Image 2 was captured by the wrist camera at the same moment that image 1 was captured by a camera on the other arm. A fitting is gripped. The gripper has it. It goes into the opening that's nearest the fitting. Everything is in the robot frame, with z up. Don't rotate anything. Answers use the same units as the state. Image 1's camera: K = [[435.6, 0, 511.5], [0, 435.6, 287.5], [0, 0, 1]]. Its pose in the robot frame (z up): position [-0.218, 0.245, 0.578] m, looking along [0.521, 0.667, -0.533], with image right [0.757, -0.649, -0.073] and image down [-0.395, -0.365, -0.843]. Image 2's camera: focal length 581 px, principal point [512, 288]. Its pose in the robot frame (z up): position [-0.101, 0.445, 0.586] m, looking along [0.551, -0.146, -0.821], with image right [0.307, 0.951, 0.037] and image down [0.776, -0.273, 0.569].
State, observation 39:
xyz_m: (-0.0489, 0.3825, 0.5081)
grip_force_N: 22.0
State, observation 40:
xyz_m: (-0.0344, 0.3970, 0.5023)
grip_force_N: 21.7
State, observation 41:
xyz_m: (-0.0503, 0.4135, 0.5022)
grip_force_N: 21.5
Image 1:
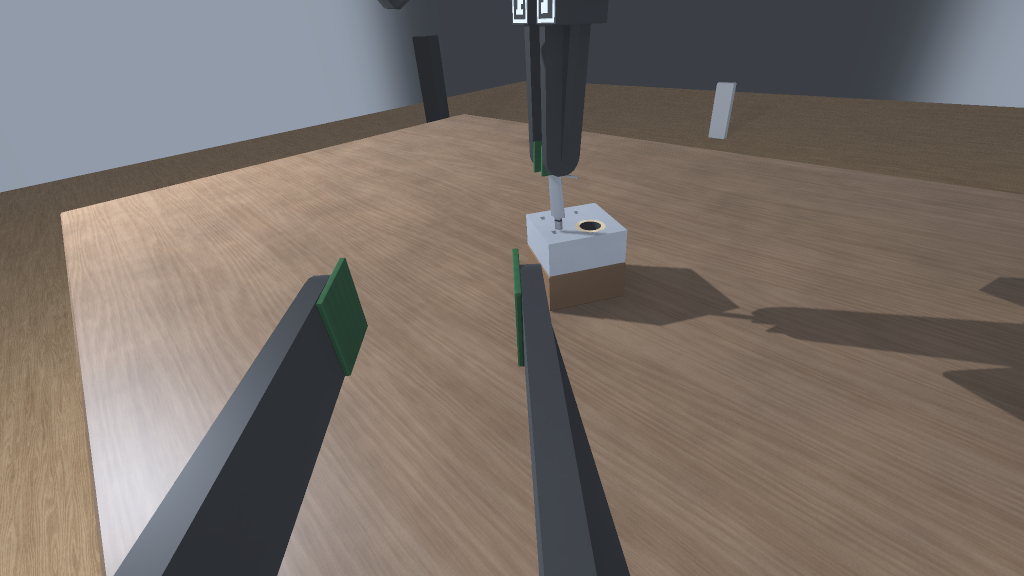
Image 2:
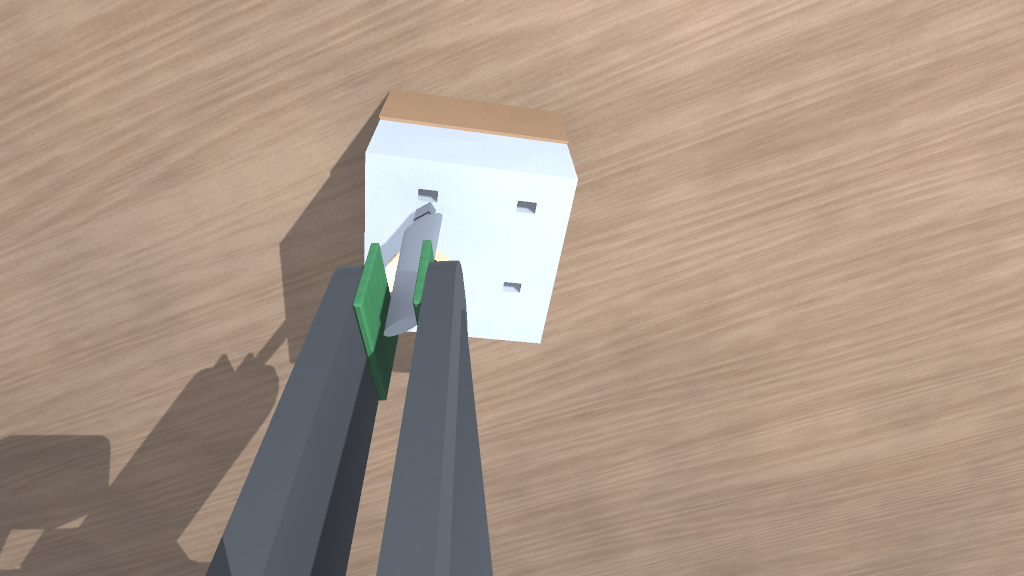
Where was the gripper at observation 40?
(-0.0344, 0.3970, 0.5023)
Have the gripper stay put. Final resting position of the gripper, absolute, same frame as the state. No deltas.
(-0.0503, 0.4135, 0.5022)
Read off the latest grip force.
21.5 N
